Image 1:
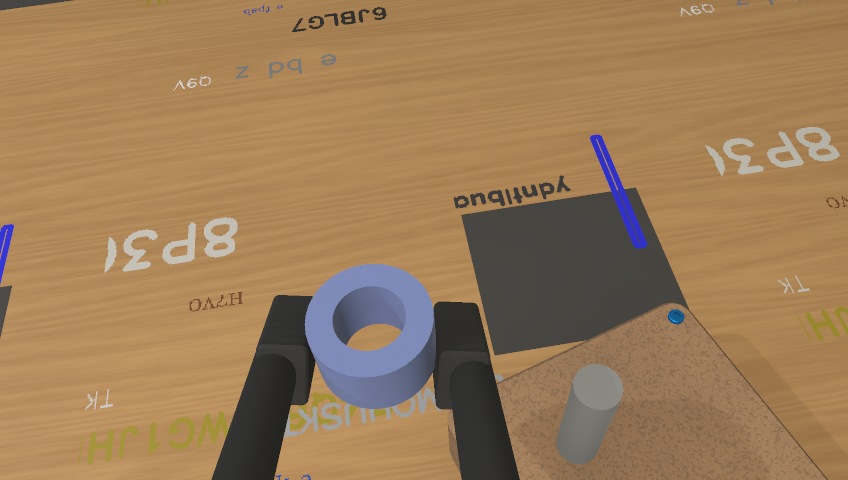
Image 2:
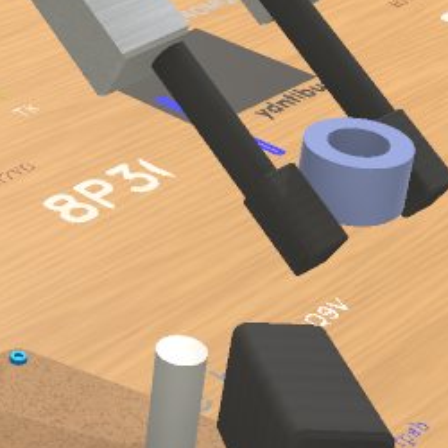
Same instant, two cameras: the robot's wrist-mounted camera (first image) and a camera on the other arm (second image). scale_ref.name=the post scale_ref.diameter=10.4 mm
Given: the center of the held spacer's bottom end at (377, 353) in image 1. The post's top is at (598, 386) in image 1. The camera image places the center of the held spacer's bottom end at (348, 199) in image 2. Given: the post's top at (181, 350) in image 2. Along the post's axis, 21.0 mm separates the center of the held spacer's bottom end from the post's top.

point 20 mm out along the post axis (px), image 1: (614, 342)
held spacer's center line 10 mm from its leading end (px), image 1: (371, 327)
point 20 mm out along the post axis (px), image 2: (191, 267)
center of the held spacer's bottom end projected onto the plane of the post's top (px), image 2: (333, 283)
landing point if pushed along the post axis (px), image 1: (388, 398)

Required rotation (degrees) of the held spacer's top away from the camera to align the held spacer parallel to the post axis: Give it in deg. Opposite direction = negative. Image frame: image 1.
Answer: 0

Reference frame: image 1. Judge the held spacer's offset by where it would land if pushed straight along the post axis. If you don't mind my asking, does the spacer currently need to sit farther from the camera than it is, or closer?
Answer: farther

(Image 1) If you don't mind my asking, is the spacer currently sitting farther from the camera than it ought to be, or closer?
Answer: closer

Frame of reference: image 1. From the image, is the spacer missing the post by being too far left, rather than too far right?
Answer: Yes

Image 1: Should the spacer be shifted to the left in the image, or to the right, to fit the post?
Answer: It should be shifted to the right.
